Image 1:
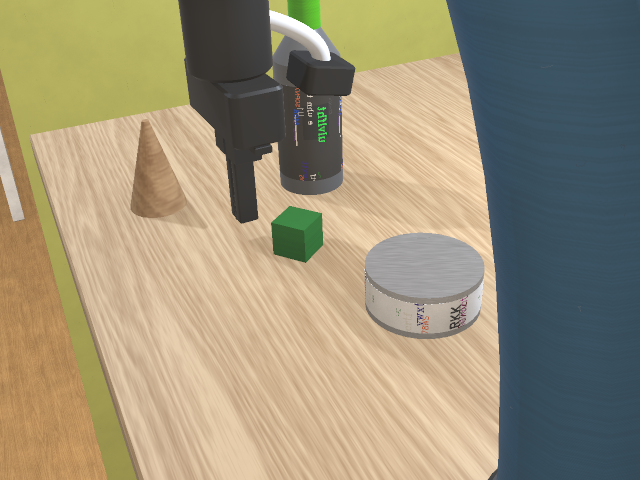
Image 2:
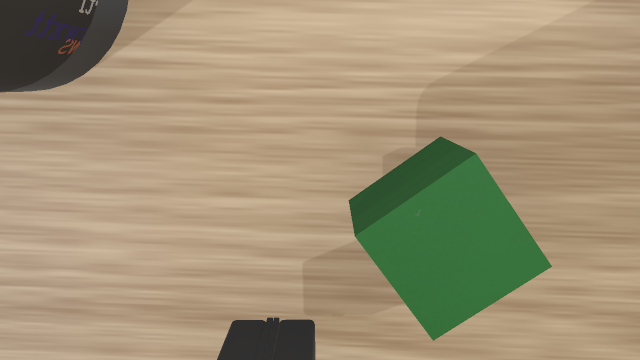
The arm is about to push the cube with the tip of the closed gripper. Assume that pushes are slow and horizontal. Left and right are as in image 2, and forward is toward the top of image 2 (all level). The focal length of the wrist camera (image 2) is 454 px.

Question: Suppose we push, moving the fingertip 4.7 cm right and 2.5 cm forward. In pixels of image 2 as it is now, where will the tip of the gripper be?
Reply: [469, 256]

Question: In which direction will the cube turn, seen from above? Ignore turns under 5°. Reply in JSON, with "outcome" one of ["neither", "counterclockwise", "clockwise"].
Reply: {"outcome": "counterclockwise"}
